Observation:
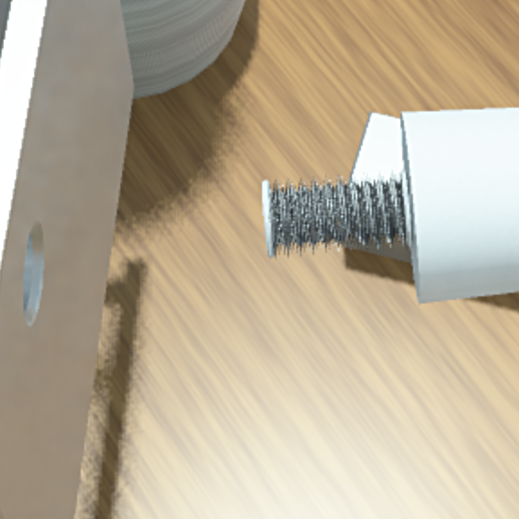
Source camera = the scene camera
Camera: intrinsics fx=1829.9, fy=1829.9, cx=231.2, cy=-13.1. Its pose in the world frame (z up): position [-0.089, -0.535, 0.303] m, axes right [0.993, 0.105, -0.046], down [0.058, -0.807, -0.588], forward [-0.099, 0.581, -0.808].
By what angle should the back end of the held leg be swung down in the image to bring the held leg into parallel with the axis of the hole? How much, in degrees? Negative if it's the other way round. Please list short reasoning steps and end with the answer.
Leading end at (265, 219)
20 mm back along its center line: (426, 206)
If it were straight, that would be at (427, 227)
The difference has a component of 21.7 px up in the image
At about 8.18 px/mm, that's 21.7 / 8.18 = 2.7 mm
Its back end leans asin(2.7 / 20) = 8° that way, so its leading end points down in the image
Answer: 8
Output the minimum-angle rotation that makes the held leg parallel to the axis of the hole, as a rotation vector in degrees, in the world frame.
[0, 3, -7]
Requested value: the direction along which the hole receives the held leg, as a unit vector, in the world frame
[-1.00, -0.02, 0.00]
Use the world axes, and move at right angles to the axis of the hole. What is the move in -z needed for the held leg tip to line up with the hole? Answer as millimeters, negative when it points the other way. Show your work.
Move down in the image ≈ 8.1 mm, along [0.02, -0.89, -0.46]
Move away from the camera ≈ -1.3 mm, along [-0.01, 0.46, -0.89]
z: 8.1 × -0.46 + -1.3 × -0.89 = -2.6 mm
Answer: 2.6
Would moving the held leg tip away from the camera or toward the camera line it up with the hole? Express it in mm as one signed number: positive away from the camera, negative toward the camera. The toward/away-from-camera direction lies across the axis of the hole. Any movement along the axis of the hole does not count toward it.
-1.3
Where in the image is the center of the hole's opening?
(33, 272)
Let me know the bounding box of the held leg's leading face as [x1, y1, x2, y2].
[261, 180, 268, 258]
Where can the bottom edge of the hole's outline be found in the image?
(30, 316)
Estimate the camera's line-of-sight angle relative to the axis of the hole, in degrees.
79
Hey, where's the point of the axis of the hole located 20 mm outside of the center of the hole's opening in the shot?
(194, 281)
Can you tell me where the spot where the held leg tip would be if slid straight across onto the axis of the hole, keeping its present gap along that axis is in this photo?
(261, 285)
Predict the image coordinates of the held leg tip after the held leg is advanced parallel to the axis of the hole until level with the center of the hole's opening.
(40, 207)
